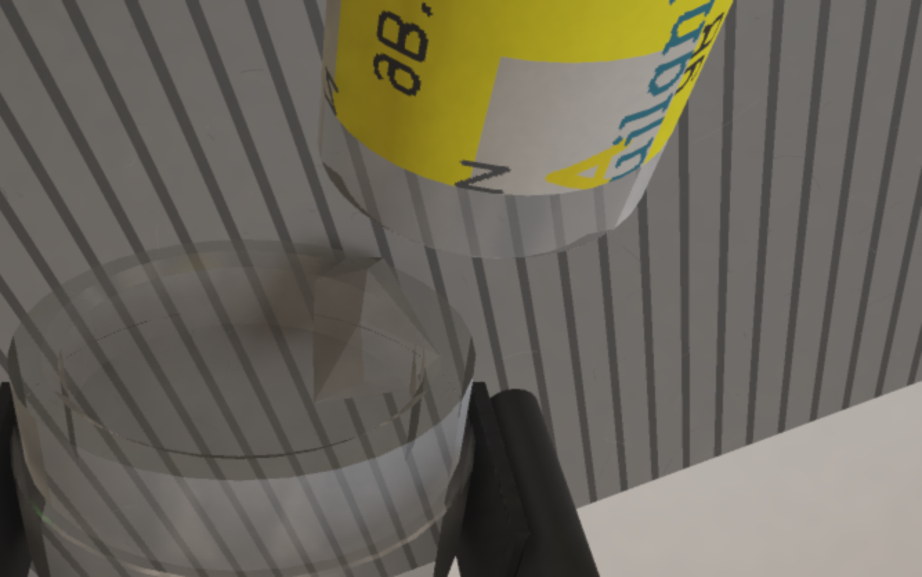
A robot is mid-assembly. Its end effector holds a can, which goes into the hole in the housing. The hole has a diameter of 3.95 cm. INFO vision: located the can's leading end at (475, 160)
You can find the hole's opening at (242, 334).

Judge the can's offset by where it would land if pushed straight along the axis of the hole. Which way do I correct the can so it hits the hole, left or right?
left
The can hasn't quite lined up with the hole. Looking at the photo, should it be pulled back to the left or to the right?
It should be pulled back to the left.
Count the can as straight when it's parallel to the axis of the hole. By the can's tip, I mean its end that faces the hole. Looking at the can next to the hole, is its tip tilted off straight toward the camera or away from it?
Its tip is tilted off away from the camera.
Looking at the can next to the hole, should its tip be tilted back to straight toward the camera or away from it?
Its tip should be tilted back toward the camera.
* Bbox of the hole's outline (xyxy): [56, 256, 427, 443]
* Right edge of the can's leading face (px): (615, 170)
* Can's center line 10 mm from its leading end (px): (500, 63)
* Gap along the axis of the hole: 19.4 mm
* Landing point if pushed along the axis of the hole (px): (448, 341)
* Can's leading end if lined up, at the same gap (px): (240, 155)
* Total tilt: 19.1°
